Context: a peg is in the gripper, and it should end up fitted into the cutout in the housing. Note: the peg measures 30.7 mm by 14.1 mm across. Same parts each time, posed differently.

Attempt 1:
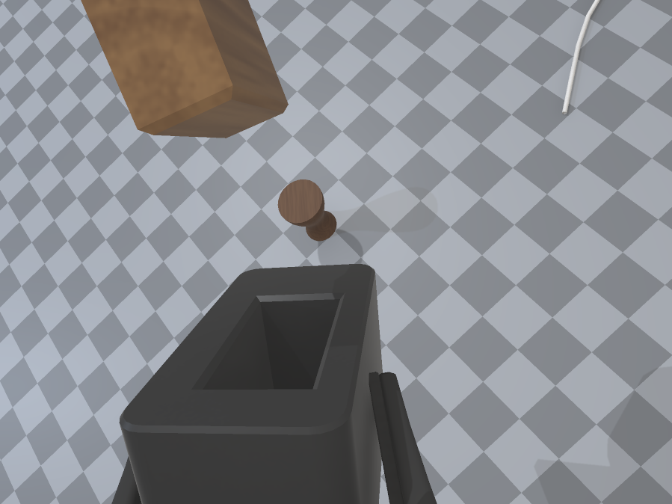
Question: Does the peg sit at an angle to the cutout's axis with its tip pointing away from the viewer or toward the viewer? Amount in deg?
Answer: 12° toward

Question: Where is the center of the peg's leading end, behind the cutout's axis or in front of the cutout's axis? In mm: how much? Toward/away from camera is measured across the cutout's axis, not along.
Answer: 1.3 mm behind

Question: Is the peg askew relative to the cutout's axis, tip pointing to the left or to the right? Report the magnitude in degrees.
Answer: 14° right

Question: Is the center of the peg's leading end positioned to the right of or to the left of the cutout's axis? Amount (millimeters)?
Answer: 3.3 mm left

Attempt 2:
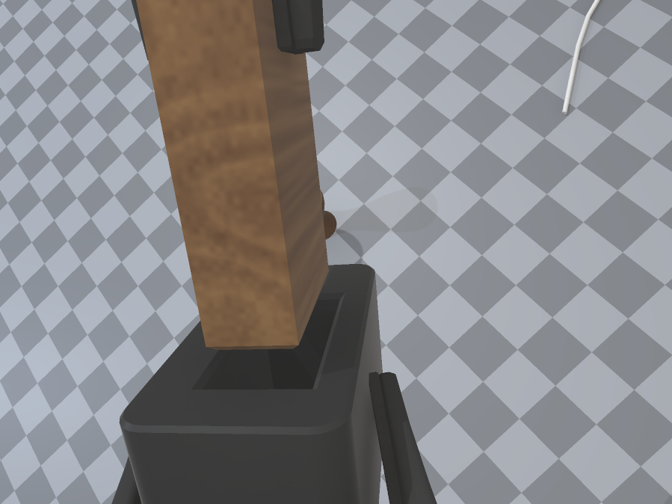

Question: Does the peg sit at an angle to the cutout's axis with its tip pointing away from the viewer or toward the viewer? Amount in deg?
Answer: 0°

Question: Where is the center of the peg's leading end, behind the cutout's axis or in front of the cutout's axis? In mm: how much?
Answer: 0.0 mm

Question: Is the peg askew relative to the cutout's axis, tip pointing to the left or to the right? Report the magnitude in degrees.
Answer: 0°

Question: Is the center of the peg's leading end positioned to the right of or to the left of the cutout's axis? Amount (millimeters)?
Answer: 0.0 mm
